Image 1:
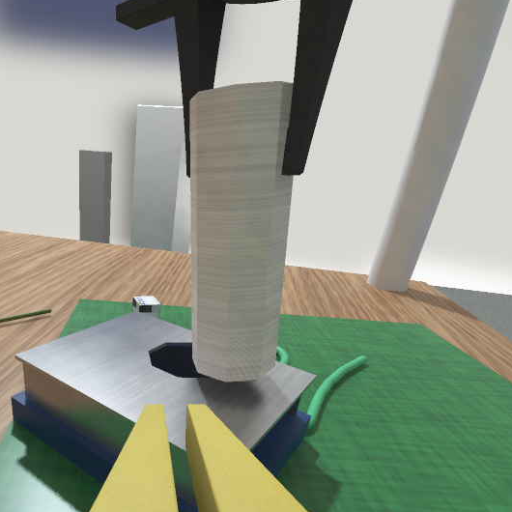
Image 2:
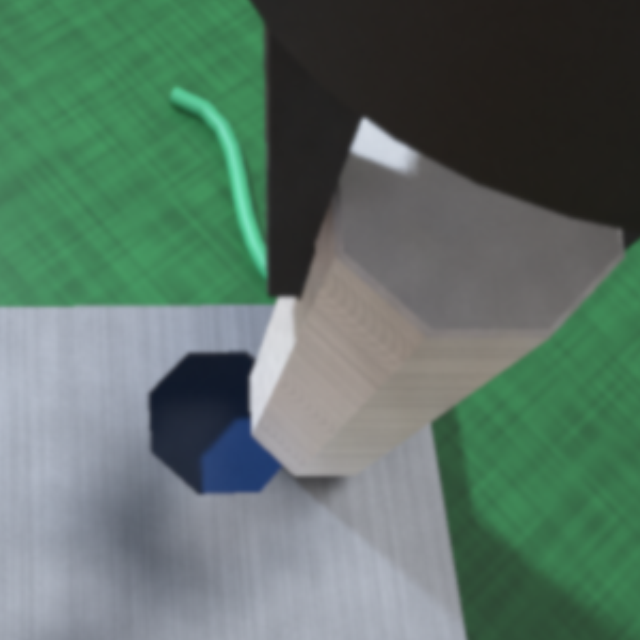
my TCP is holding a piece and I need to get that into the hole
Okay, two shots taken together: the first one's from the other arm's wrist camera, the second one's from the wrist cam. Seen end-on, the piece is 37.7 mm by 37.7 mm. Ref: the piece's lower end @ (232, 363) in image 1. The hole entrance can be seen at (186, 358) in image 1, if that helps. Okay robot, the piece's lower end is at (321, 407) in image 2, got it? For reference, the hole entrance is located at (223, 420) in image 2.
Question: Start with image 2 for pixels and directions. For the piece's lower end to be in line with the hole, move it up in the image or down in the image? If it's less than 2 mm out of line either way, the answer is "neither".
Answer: down

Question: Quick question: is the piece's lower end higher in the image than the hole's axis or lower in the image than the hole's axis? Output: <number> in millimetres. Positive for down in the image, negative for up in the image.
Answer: -2.5

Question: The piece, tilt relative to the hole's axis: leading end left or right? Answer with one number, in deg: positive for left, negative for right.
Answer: -6

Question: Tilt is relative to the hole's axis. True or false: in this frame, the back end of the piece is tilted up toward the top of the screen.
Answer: False

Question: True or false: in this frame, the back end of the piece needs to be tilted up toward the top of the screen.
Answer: True

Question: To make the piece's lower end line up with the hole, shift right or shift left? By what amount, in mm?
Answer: left, 25.4 mm

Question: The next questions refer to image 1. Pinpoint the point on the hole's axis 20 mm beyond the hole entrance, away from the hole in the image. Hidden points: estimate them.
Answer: (191, 324)

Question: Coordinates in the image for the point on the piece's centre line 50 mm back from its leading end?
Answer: (236, 263)

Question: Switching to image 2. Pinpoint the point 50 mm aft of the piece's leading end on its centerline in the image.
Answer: (364, 349)

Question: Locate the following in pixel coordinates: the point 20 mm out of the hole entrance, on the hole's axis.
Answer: (236, 396)

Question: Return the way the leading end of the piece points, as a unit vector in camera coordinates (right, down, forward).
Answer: [0.00, 0.24, 0.97]

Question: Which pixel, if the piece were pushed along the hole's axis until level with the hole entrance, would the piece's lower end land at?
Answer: (314, 414)

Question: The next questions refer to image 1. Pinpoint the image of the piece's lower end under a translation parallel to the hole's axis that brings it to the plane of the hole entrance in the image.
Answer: (229, 374)

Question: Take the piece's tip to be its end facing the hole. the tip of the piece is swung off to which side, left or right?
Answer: right

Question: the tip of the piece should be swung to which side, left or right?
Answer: left
